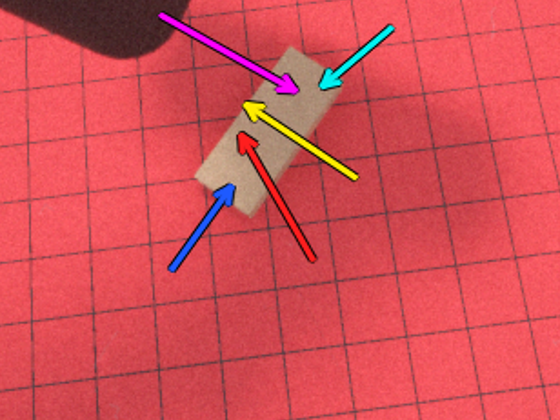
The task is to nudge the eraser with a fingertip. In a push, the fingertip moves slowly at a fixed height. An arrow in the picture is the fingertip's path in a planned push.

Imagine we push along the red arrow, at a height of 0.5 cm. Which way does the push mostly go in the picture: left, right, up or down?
up

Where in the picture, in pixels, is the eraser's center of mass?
[270, 131]

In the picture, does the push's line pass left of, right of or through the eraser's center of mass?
Left of it

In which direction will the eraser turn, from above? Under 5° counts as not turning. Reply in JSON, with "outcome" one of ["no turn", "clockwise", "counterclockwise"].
{"outcome": "clockwise"}
